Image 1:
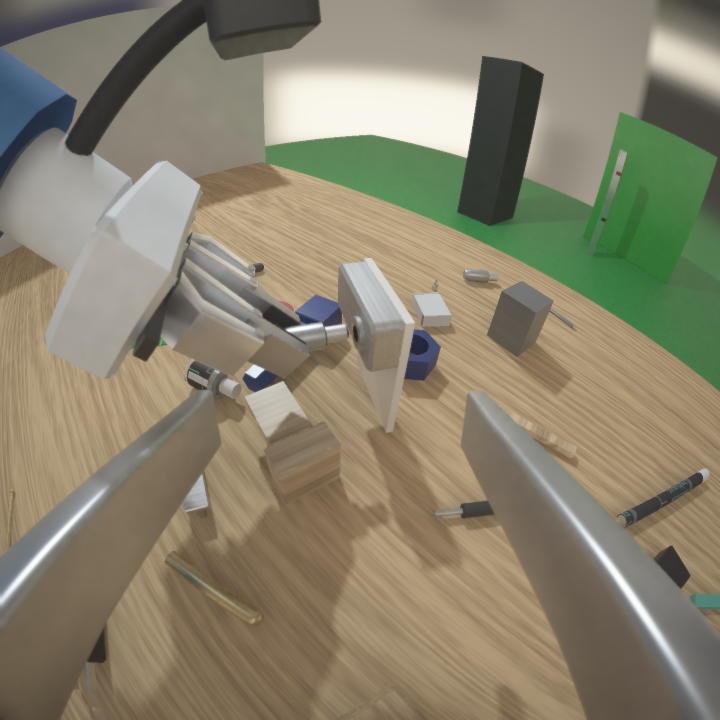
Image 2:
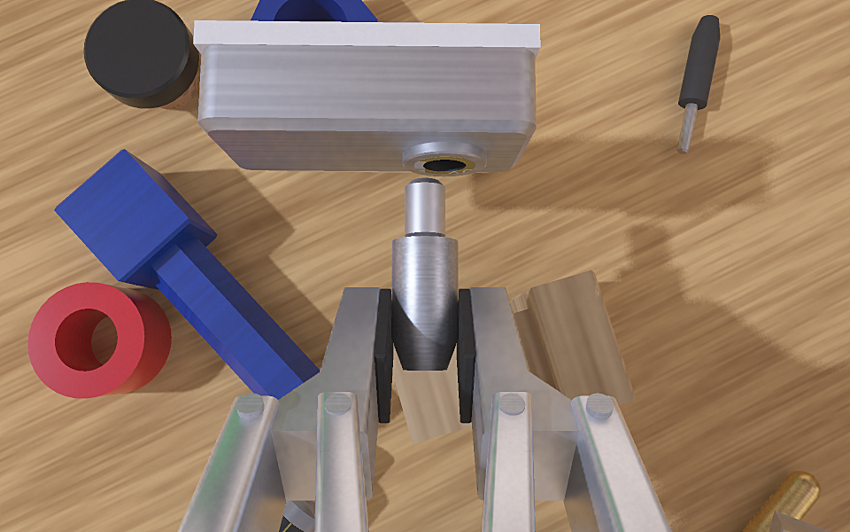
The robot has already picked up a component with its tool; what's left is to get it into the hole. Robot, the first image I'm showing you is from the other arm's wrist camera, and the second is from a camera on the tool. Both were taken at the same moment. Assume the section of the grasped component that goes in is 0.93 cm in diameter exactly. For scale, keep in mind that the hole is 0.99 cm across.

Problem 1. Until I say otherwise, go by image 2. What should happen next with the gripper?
Shift the component 4.5 mm to the right and 1.4 mm nearer to the camera. Then slide it straight in.
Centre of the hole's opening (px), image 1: (355, 333)
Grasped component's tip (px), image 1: (347, 331)
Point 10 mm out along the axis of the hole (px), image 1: (337, 336)
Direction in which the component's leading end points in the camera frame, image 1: [0.96, -0.16, 0.25]
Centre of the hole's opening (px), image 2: (444, 165)
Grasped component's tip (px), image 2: (425, 181)
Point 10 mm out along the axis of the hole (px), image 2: (444, 208)
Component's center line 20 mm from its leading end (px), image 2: (425, 268)
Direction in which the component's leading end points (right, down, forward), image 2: [0.00, -0.99, 0.13]
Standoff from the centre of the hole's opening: 3.3 mm
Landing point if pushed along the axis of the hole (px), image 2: (425, 167)
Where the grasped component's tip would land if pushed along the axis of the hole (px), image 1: (353, 331)
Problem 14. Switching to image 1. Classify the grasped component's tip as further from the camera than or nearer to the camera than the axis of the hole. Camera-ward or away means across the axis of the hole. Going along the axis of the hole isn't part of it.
Further
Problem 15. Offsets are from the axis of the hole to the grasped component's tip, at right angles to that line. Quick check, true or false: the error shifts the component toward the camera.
False
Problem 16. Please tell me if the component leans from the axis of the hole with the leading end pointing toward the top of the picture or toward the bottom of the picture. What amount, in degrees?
0°
